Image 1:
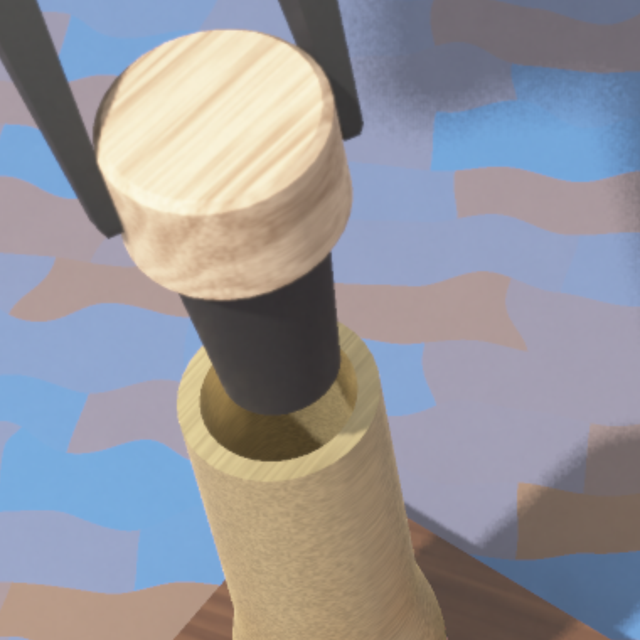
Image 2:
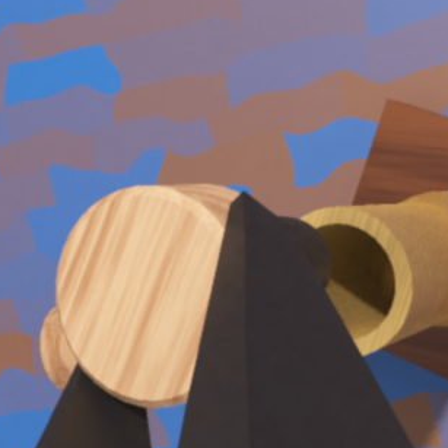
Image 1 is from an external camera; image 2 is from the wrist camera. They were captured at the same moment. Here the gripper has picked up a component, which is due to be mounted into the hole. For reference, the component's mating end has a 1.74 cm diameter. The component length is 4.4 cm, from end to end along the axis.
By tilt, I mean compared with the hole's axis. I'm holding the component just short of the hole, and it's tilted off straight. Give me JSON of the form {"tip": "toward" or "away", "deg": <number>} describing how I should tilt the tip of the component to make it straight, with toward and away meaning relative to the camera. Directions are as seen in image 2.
{"tip": "toward", "deg": 2}

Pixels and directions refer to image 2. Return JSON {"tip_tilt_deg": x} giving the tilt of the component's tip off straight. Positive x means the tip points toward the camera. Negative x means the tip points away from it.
{"tip_tilt_deg": -2}

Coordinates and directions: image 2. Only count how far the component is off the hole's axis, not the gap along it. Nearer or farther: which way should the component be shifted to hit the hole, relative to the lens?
Nearer

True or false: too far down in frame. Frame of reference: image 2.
False

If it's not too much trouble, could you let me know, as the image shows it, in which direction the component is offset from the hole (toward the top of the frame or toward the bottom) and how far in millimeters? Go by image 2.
Toward the top of the frame, 4 mm
